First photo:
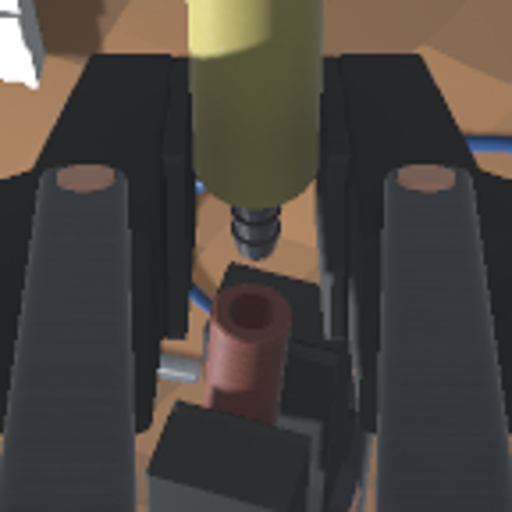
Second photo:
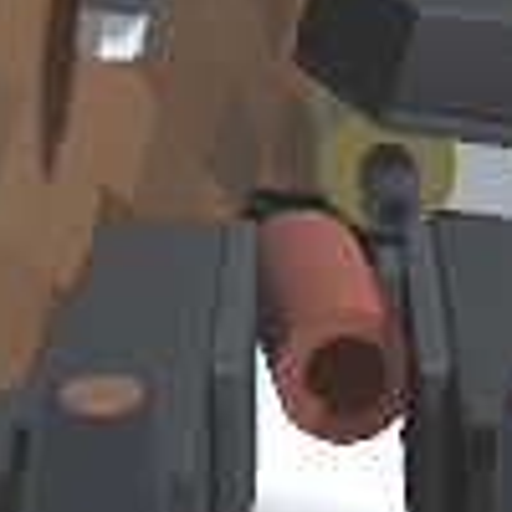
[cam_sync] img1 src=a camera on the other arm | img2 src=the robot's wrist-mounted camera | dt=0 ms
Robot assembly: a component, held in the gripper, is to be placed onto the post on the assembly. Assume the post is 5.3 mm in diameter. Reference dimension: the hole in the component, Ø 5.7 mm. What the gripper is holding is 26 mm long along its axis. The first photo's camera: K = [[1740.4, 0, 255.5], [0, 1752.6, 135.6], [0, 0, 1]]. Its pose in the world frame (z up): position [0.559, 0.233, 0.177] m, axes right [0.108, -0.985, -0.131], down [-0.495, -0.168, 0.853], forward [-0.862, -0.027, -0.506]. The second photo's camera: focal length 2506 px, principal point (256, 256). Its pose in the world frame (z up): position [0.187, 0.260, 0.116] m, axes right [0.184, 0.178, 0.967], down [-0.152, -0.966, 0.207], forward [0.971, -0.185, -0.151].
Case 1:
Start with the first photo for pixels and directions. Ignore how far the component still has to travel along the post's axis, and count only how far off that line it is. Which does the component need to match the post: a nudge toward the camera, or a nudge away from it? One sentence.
It needs a nudge toward the camera.
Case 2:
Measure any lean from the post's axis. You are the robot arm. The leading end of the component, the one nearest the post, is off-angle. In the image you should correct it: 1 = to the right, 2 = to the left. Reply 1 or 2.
2
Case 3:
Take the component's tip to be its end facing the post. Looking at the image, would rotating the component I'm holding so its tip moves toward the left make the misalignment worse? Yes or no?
No
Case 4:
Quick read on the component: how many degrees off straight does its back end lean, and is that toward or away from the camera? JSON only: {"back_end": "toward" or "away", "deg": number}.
{"back_end": "toward", "deg": 5}
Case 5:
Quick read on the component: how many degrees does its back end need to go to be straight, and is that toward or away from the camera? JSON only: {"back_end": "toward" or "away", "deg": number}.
{"back_end": "away", "deg": 5}
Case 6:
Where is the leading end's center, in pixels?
(252, 311)
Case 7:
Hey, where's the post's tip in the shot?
(256, 245)
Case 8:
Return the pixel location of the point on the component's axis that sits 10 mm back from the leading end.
(245, 366)
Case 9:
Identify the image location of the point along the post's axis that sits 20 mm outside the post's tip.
(256, 355)
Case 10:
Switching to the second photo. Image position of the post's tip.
(392, 213)
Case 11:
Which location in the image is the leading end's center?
(299, 268)
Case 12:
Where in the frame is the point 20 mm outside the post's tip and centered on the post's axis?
(403, 291)
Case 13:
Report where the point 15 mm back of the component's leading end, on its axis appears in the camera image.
(324, 326)
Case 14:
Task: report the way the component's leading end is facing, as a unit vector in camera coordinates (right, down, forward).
[-0.10, -0.27, 0.96]
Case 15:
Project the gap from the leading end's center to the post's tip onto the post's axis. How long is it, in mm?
23.1 mm
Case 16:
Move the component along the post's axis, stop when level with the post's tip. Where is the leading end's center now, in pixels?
(298, 180)
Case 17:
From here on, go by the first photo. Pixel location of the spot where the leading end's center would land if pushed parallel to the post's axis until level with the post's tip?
(251, 183)
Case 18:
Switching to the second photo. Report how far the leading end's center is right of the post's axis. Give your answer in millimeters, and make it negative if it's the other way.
-7.8
